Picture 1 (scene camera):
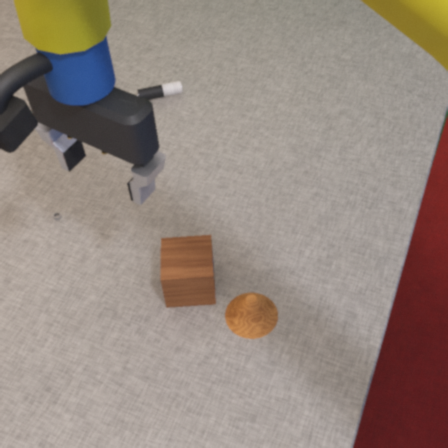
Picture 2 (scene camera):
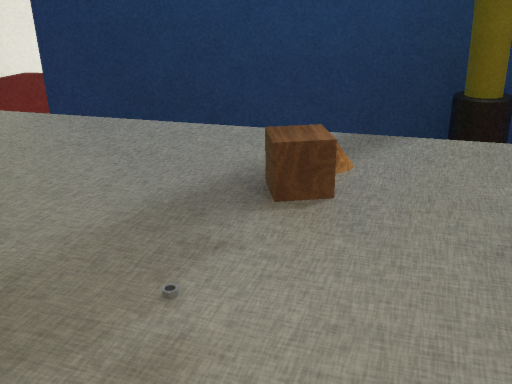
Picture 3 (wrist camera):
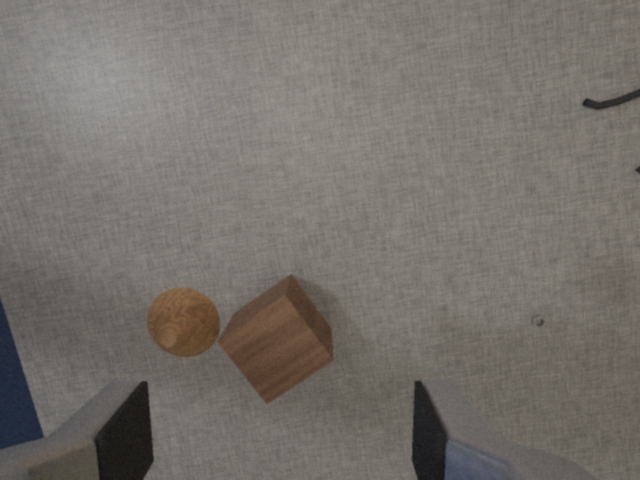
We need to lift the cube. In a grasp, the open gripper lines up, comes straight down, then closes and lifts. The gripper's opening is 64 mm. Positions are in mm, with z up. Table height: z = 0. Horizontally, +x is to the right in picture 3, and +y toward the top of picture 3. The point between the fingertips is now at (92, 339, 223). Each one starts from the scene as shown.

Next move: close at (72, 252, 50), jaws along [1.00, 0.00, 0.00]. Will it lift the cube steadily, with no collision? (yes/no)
no

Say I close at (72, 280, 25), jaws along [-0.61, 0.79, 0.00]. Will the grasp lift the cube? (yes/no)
yes

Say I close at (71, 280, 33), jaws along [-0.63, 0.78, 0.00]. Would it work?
Yes

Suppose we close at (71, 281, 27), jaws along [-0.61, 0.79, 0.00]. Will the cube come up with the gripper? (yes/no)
yes

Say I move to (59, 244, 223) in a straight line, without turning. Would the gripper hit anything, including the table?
No

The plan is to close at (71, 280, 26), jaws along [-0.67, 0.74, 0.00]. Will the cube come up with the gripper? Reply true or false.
true

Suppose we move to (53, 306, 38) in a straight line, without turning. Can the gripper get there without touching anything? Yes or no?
No

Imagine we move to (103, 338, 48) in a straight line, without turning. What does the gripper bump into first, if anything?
Nothing

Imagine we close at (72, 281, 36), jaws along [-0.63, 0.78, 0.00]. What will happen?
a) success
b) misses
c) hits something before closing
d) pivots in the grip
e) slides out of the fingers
a

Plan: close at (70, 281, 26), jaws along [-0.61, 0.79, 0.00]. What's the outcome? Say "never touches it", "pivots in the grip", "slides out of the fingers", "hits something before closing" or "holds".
holds
